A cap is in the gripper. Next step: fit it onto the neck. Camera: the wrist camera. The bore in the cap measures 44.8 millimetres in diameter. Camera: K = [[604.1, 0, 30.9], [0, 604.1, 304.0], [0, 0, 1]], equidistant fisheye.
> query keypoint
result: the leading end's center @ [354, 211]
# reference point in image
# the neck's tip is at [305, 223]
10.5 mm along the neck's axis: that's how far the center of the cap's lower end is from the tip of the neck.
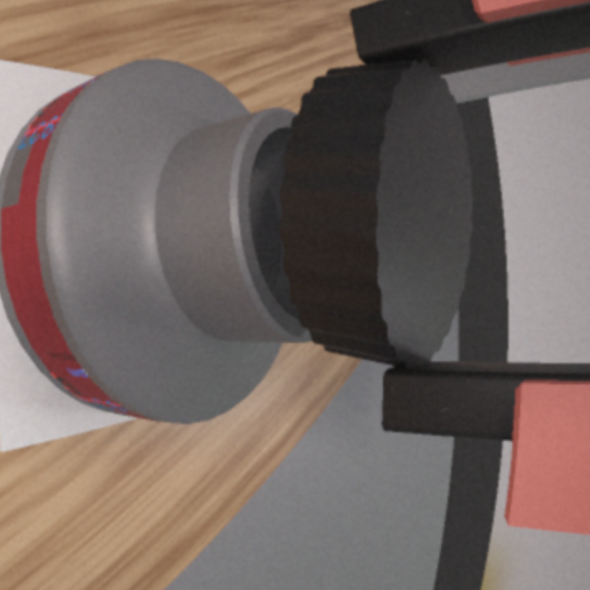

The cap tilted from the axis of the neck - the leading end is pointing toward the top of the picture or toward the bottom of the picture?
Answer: up
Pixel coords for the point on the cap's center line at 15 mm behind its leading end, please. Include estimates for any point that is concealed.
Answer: [431, 215]
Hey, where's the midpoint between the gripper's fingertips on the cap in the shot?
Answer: [394, 214]
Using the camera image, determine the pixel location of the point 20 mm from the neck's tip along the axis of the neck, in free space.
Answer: [402, 211]
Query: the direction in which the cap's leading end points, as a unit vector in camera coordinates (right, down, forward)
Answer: [-0.55, -0.13, 0.82]
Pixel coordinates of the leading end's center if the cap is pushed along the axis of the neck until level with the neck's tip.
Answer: [305, 217]
